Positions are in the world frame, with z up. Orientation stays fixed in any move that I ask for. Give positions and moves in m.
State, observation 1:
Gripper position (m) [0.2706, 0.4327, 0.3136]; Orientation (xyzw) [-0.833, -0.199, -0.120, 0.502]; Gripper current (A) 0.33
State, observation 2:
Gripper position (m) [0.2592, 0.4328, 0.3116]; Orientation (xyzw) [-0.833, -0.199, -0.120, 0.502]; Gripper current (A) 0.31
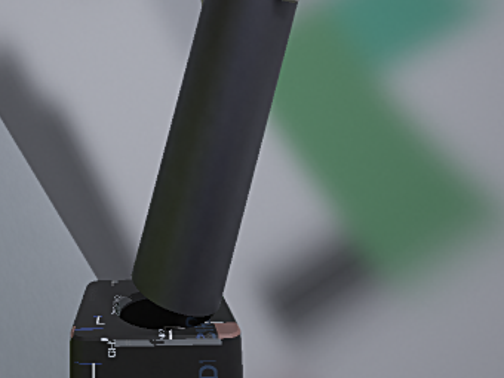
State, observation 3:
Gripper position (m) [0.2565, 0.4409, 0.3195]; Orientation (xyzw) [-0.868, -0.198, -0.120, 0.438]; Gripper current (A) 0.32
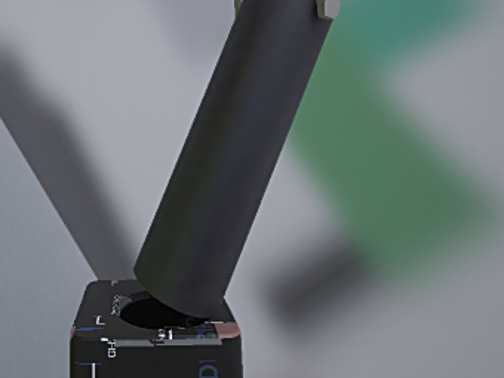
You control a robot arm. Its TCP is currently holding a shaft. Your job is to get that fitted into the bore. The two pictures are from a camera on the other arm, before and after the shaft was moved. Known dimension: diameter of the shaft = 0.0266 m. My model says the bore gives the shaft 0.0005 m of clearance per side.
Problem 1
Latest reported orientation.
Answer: [-0.868, -0.198, -0.120, 0.438]
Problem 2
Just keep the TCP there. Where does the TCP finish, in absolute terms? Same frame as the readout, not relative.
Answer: [0.2565, 0.4409, 0.3195]
